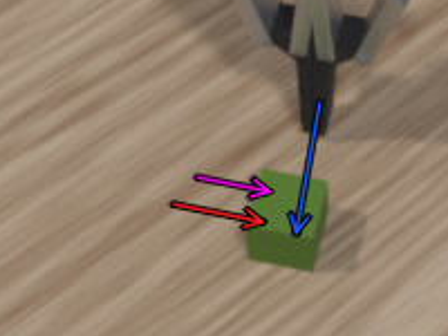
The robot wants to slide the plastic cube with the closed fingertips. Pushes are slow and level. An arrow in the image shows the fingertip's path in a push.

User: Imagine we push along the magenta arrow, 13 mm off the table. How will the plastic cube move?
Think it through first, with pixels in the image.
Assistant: The push goes from (196, 177) to (269, 191).
In the image, it goes mostly right.
The center of mass is at (287, 220).
The push's line passes above the center of mass.
Pushing right, above the center of mass, turns it clockwise.
Answer: It slides, and turns clockwise by about 10° (seen from above).
